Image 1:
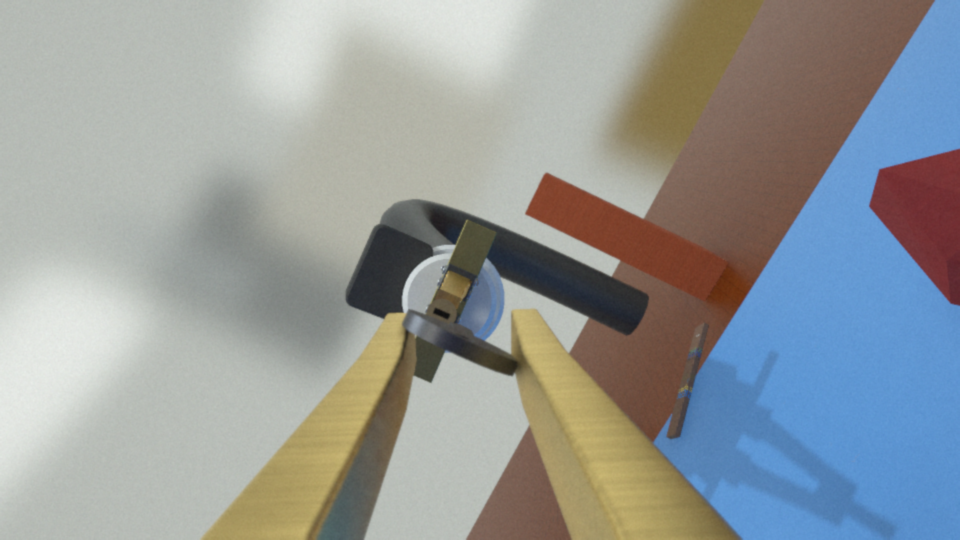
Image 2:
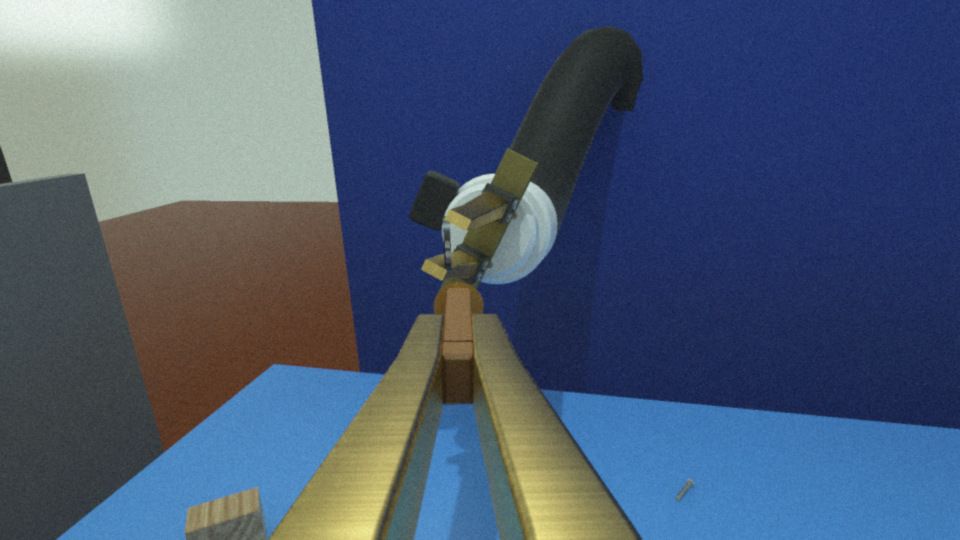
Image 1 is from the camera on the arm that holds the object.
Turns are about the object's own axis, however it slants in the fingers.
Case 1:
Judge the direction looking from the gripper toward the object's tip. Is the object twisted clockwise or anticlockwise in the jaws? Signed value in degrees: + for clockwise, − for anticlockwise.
27
